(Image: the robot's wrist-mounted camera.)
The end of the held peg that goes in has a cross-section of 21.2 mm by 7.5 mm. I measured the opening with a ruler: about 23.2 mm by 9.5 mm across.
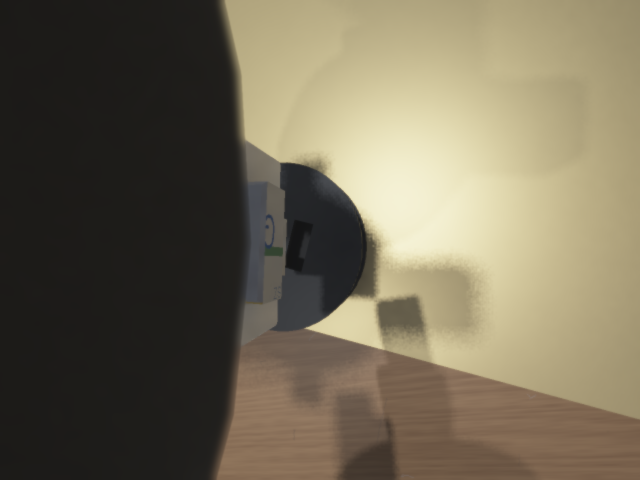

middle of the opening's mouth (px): x=297, y=245
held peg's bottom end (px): x=276, y=247
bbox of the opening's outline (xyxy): [282, 219, 313, 272]
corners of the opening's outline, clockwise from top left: x=294, y=219, x=313, y=224, x=301, y=272, x=282, y=266
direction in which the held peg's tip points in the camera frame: [0.27, 0.06, 0.96]
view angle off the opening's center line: 20°
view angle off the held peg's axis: 24°
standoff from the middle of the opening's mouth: 27.1 mm
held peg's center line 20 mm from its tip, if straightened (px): x=251, y=247
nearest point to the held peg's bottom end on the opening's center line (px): x=273, y=245
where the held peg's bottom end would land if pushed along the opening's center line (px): x=300, y=246
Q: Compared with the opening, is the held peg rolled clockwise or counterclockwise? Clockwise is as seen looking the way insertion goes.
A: counterclockwise
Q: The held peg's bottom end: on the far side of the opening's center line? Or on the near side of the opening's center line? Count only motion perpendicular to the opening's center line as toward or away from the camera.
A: near side
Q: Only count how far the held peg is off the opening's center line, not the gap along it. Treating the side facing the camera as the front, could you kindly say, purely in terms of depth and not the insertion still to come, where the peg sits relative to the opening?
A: In front of it
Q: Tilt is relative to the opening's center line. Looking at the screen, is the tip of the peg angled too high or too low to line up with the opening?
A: Too low
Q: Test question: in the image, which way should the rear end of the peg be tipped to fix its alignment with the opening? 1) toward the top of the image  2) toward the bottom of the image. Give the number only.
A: 2
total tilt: 2°
